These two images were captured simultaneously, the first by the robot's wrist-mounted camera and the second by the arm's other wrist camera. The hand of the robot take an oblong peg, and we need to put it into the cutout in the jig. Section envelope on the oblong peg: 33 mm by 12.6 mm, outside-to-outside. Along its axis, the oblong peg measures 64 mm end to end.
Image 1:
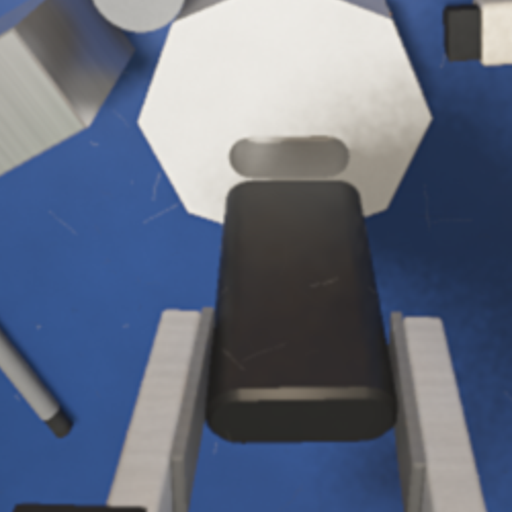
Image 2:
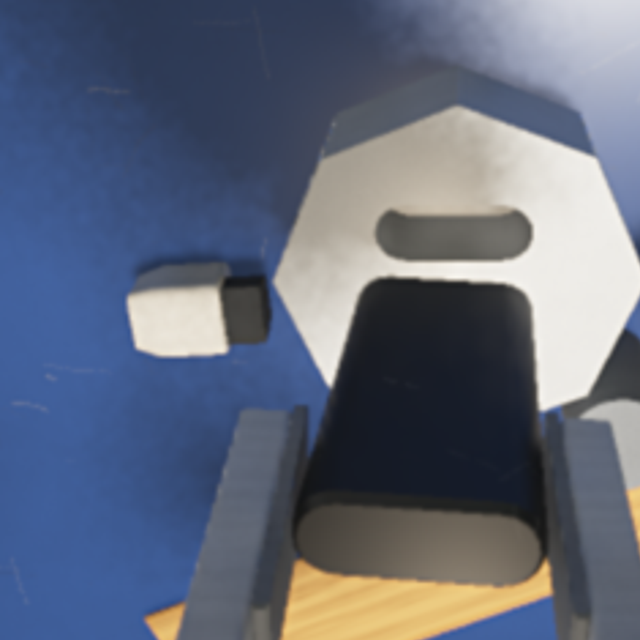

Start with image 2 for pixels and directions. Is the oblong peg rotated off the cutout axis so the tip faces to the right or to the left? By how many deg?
2° right
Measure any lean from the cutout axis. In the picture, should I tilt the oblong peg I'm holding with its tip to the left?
Yes
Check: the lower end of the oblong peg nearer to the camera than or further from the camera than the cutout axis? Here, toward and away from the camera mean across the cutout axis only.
Further
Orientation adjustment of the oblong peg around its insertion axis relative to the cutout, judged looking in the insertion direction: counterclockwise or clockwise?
counterclockwise
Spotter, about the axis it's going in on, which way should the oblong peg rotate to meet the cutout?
Counterclockwise
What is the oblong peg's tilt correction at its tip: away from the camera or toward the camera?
The tip needs 4° toward the camera.
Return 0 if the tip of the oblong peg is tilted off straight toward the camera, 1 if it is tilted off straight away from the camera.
1
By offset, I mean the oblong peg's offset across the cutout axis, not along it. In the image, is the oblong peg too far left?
Yes
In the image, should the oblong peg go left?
No
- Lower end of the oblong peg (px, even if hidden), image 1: [293, 199]
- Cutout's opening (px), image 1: [289, 157]
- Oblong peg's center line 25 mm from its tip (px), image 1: [296, 267]
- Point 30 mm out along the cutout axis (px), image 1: [286, 216]
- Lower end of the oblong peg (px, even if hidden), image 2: [445, 306]
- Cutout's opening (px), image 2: [454, 233]
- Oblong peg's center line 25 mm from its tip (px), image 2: [436, 379]
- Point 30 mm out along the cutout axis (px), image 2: [453, 310]
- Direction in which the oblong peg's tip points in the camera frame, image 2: [0.07, -0.25, 0.97]
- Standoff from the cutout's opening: 25.3 mm
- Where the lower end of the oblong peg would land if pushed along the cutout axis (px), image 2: [446, 242]
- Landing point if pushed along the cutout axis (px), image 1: [294, 150]
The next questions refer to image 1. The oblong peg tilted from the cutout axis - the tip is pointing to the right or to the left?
Left
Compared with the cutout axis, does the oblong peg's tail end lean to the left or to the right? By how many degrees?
3° right
